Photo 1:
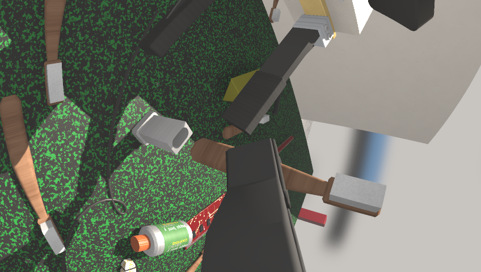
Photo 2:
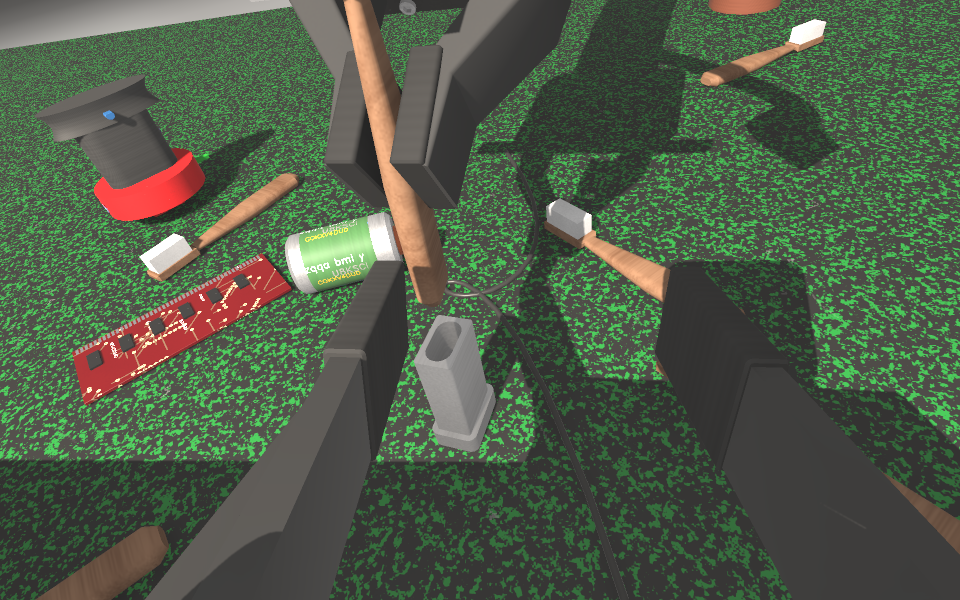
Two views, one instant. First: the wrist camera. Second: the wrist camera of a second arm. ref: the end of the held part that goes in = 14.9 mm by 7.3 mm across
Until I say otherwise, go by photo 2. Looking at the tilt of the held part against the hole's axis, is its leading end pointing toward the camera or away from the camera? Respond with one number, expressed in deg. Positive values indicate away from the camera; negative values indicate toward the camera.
-1
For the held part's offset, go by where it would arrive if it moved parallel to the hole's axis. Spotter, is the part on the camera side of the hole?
No
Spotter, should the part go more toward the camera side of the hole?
Yes
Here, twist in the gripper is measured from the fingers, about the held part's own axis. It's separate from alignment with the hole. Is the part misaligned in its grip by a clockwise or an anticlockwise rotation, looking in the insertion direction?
Anticlockwise
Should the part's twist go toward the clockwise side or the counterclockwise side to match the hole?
clockwise
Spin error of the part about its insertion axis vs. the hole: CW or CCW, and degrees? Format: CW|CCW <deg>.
CCW 10
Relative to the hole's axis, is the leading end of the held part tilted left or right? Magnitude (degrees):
Left, 1°
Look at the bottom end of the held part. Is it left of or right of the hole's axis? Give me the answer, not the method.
Right
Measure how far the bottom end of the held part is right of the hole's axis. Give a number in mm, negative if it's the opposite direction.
1.4
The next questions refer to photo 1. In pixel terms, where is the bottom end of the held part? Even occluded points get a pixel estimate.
[194, 147]
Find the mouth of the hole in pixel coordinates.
[180, 137]
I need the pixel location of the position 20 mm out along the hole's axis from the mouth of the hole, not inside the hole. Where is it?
[203, 144]
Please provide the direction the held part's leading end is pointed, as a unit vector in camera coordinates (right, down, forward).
[-0.83, -0.20, 0.52]
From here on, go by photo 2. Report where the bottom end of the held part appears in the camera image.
[435, 296]
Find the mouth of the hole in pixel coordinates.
[443, 340]
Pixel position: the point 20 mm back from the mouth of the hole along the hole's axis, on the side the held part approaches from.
[429, 292]
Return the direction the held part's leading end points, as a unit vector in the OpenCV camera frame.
[0.14, 0.72, 0.68]
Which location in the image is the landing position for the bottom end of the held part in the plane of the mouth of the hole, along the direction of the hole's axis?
[445, 331]
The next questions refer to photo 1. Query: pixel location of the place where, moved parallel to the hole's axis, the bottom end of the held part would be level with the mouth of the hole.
[178, 142]
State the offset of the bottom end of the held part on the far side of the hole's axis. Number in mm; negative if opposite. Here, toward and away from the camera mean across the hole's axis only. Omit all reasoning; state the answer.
-1.1
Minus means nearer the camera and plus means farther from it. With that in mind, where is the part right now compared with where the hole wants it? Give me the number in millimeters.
-1.1 mm
